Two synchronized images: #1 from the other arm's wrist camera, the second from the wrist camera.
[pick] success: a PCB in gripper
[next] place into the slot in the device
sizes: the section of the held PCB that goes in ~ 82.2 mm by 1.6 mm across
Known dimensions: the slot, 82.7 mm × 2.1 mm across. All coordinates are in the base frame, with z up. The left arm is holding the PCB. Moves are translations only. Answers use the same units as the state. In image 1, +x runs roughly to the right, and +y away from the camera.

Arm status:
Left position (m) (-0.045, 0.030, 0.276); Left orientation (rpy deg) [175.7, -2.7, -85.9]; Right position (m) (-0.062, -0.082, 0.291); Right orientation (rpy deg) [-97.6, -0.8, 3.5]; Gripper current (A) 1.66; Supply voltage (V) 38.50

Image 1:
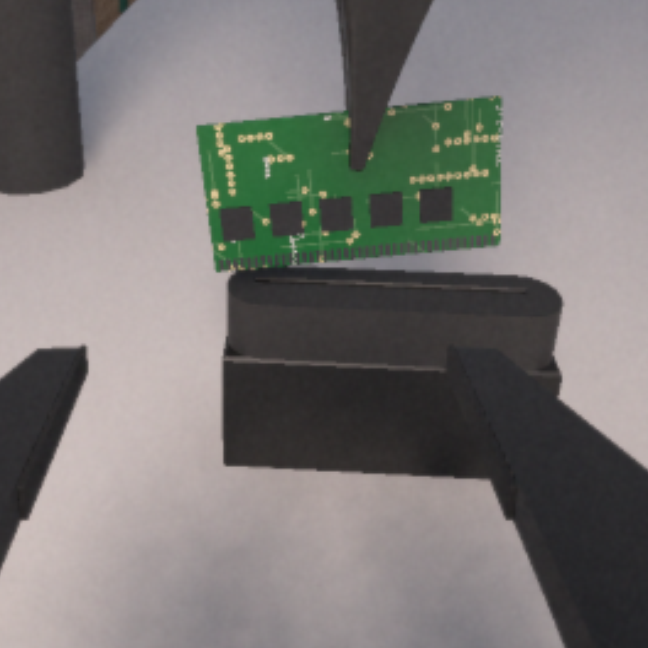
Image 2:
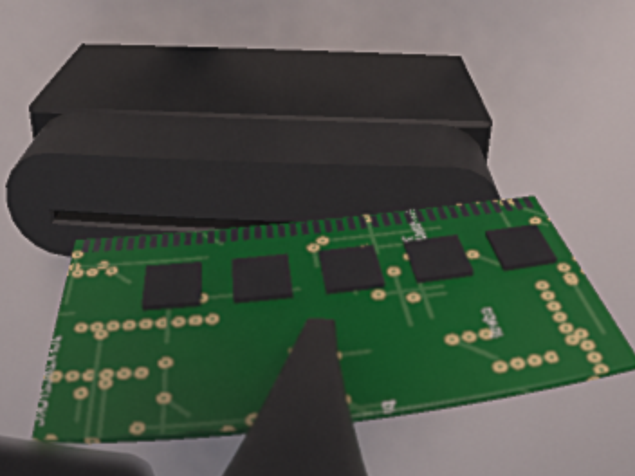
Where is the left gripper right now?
(-0.045, 0.030, 0.276)
